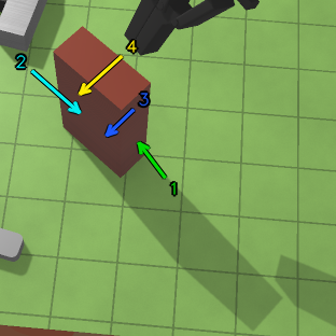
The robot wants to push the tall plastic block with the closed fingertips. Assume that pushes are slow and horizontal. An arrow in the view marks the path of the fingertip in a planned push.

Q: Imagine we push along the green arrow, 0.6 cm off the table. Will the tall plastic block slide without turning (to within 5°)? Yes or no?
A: No
